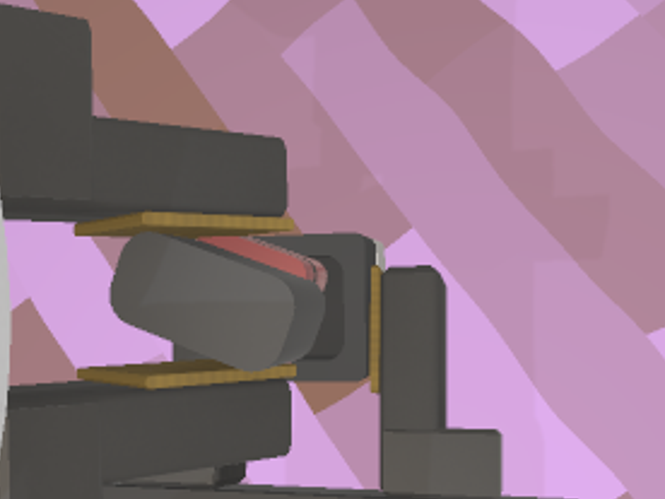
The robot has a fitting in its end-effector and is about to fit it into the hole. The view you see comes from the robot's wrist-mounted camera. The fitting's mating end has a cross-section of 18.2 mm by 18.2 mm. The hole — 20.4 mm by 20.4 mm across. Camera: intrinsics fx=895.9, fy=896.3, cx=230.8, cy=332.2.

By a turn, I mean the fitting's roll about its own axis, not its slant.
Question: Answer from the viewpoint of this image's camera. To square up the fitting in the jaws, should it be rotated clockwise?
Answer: no
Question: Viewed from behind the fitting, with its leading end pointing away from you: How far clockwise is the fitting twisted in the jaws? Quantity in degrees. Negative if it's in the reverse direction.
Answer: 21
